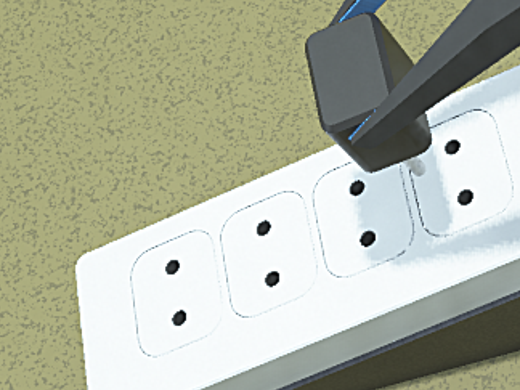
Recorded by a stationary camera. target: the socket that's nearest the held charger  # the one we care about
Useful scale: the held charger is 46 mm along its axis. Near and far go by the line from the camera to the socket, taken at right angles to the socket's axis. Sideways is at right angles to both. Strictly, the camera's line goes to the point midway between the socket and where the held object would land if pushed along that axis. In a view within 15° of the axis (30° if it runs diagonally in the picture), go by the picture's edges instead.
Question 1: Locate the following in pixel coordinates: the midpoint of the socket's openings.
(458, 172)

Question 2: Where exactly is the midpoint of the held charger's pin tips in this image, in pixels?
(413, 144)

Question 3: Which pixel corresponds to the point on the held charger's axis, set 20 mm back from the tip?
(386, 113)

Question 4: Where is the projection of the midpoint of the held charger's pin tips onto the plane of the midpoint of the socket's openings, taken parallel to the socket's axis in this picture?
(447, 176)

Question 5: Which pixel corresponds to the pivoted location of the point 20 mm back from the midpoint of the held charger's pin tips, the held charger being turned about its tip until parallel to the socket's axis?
(383, 114)

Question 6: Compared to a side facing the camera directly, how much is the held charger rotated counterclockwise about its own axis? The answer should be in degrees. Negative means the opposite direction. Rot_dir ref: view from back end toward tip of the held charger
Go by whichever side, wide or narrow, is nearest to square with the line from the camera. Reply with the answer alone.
-23

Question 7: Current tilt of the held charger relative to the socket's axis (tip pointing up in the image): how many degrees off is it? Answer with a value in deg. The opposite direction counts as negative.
-3

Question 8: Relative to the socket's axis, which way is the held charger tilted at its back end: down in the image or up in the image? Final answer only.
Up

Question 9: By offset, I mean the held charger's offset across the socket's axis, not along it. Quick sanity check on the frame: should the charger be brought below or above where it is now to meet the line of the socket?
Above

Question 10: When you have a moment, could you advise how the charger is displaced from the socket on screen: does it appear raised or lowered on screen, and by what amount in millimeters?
Lowered, 3.4 mm

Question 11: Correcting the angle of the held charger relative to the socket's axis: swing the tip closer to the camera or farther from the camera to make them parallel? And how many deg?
1° closer
